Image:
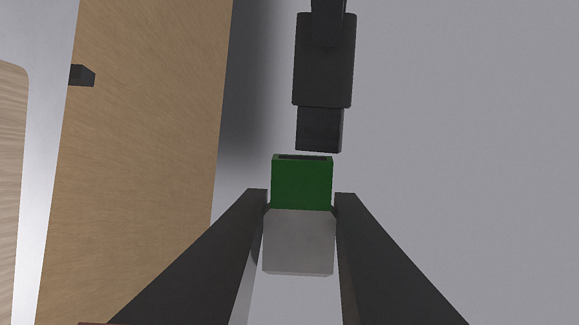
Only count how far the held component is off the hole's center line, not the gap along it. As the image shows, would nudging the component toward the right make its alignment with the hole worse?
Yes
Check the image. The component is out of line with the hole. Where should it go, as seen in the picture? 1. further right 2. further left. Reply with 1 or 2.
2
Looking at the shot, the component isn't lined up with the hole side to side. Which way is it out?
Right
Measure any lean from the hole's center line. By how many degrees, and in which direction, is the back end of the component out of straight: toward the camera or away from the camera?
4.7°, away from the camera
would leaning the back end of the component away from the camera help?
no
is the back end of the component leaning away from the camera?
yes
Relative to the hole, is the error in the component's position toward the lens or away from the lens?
Away from the lens
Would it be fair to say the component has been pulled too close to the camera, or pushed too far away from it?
pushed
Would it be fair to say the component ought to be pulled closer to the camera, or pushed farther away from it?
pulled
